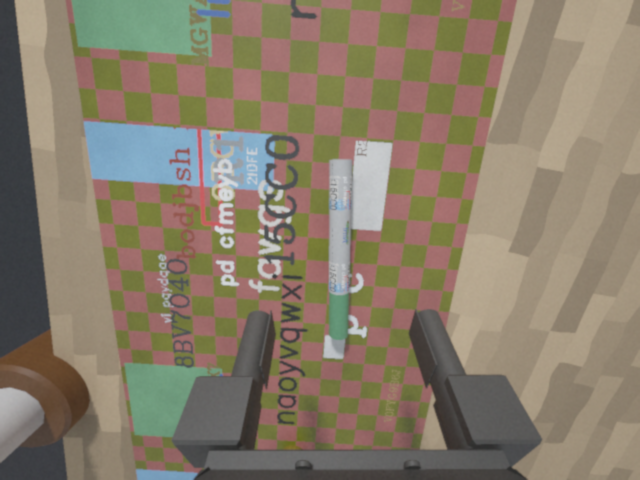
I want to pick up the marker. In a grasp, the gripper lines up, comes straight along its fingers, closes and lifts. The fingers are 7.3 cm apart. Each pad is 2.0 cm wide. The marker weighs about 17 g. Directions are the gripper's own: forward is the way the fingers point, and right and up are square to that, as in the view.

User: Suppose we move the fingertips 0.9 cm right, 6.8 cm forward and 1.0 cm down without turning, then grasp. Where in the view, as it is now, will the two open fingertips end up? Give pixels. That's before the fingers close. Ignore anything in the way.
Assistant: [299, 257] and [395, 256]

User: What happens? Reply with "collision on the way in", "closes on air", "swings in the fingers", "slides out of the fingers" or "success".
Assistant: success

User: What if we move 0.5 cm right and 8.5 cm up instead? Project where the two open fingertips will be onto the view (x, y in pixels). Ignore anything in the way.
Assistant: [261, 166] and [472, 163]

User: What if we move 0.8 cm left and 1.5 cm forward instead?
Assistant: [263, 300] and [389, 299]

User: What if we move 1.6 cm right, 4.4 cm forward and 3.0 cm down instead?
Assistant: [309, 299] and [409, 298]
